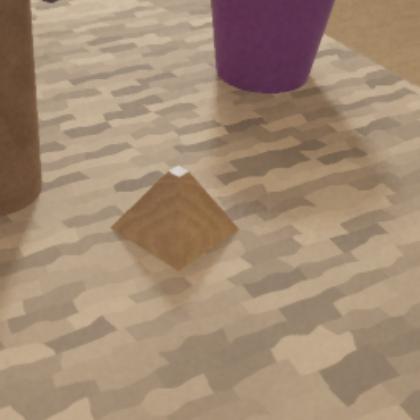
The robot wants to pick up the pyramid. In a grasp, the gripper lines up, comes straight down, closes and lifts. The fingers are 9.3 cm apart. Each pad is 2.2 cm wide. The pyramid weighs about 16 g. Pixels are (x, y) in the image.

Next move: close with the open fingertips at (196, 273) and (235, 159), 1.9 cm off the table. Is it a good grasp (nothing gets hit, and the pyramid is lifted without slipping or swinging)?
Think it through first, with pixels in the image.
Way in: clear.
The fingers overlap it by 0.8 cm from their tips.
They meet a corner or a slope.
That's too steep for friction to hold.
Answer: No
